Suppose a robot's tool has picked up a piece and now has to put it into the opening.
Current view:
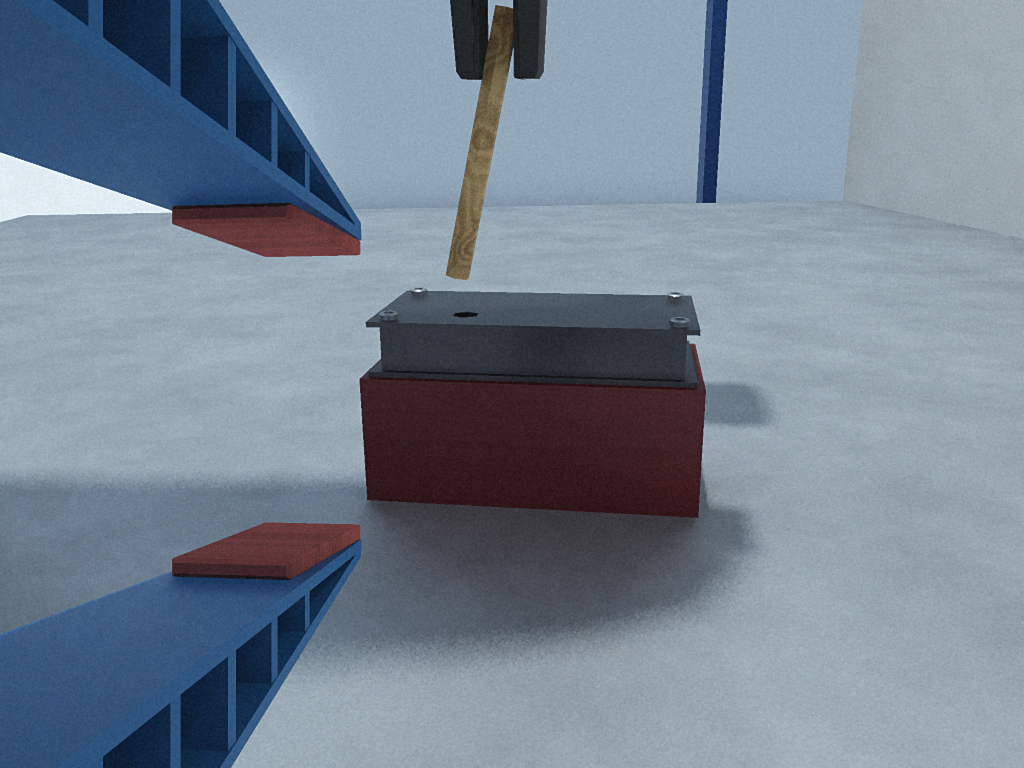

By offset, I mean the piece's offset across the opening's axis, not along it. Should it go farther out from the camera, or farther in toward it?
Farther out from the camera, 10.9 mm.
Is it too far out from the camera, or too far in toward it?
Too far in toward the camera, 10.9 mm.
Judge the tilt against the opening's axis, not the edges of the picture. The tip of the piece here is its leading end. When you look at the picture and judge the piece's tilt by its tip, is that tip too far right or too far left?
The tip is too far left.
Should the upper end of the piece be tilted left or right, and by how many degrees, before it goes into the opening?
Left, 12 degrees
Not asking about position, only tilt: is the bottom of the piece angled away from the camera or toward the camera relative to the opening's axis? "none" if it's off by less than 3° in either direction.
none
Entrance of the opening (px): (465, 314)
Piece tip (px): (457, 276)
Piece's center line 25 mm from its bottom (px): (473, 189)
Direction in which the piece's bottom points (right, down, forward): [-0.20, 0.93, 0.30]
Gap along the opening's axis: 13.6 mm
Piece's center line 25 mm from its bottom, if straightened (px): (454, 187)
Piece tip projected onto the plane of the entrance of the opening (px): (458, 323)
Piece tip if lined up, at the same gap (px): (464, 270)
